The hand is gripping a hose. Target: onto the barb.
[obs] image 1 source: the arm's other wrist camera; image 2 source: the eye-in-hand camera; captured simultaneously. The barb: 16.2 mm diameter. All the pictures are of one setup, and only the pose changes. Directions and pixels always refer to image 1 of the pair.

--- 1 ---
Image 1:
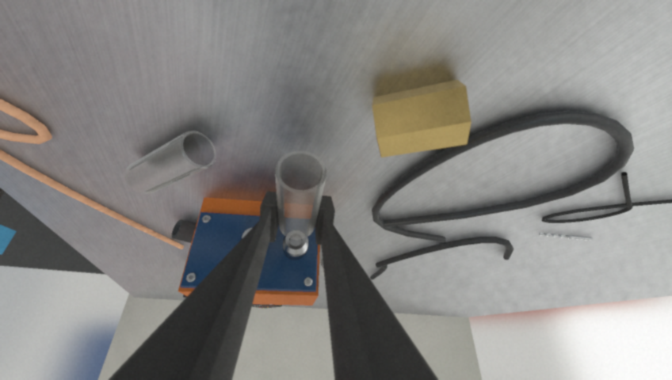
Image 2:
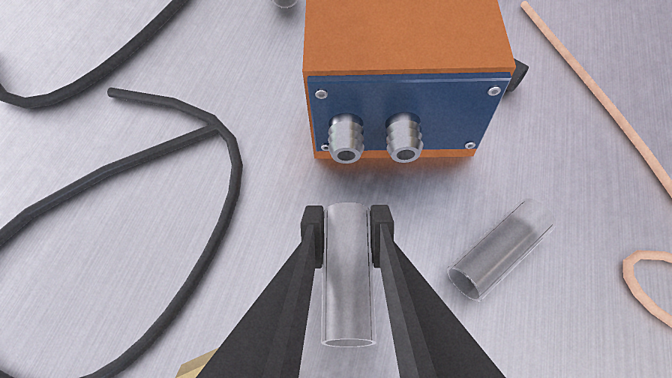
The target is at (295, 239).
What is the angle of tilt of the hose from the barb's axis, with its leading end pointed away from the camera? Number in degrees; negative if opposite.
0
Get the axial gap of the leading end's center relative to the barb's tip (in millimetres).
27.7 mm

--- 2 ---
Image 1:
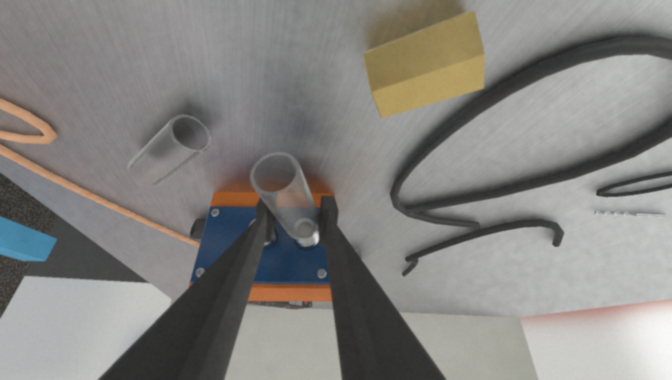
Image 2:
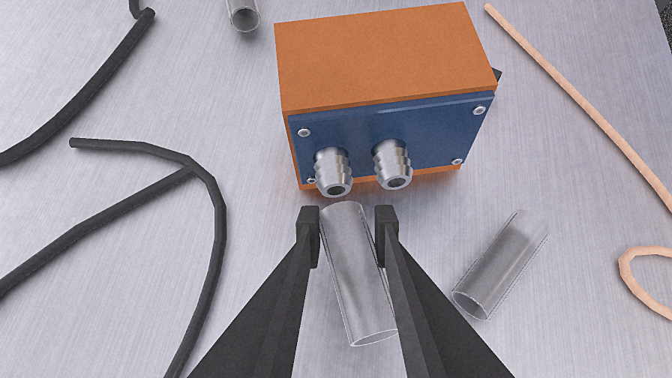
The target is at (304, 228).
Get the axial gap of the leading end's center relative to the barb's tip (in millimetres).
11.2 mm

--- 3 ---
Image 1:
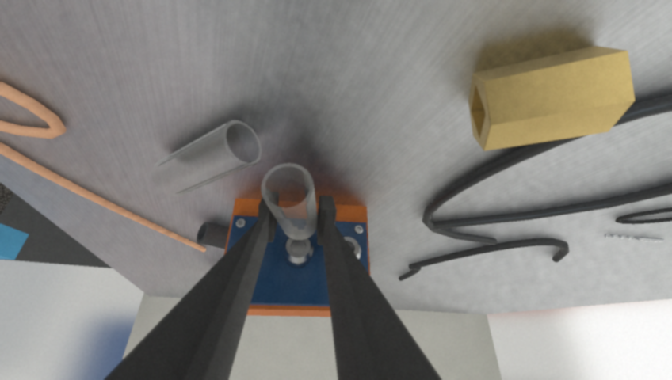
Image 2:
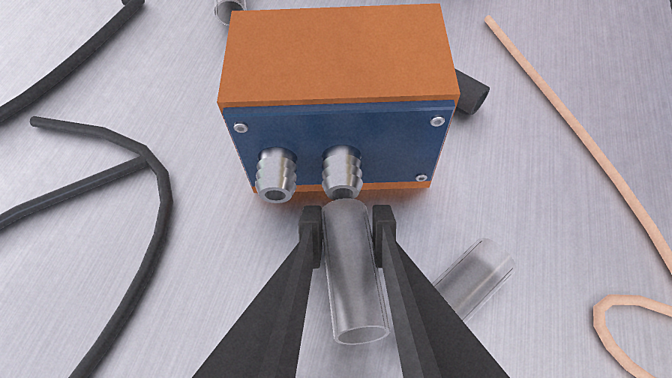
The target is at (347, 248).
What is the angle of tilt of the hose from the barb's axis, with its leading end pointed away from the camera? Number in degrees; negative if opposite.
8
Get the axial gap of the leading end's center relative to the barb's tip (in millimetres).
1.6 mm

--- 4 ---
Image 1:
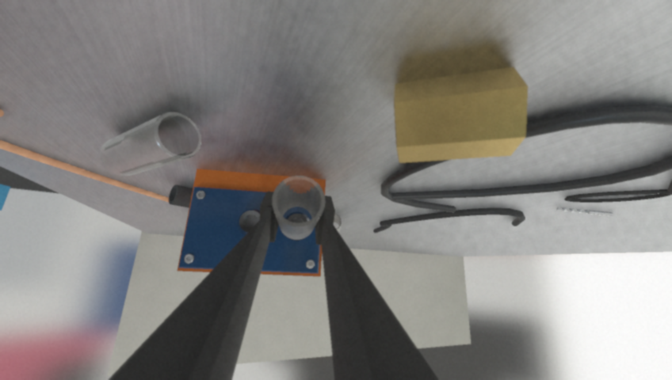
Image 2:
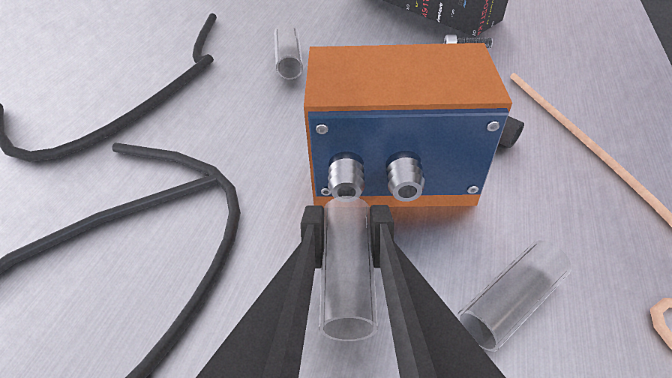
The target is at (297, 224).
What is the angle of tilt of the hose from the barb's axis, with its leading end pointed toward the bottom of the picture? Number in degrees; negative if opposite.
0
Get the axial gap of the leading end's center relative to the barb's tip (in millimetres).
10.3 mm

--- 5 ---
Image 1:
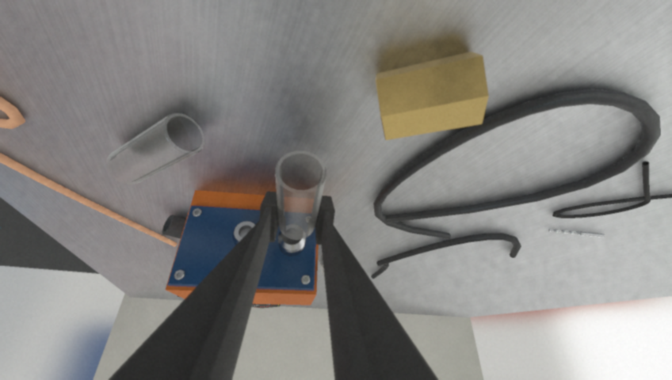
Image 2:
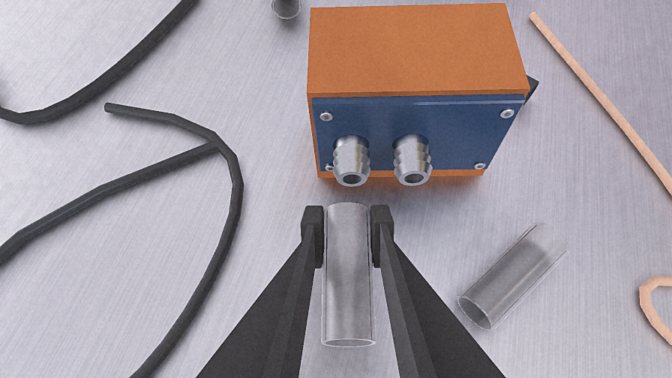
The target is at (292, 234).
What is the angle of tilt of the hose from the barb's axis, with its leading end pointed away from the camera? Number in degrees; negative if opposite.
0
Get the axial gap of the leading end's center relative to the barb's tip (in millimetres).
14.9 mm

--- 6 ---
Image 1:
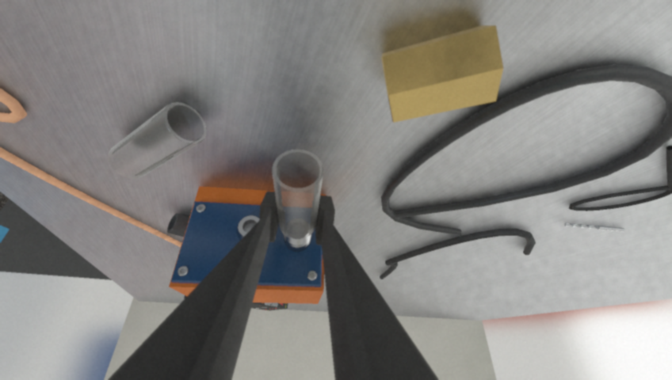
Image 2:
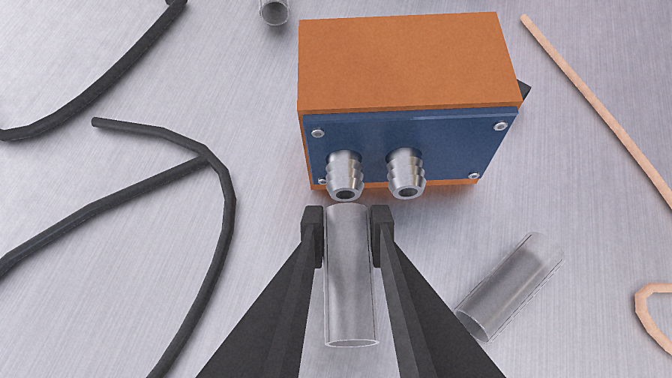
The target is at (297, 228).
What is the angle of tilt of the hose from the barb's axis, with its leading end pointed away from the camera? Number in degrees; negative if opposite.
0
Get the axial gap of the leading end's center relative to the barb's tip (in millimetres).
8.2 mm
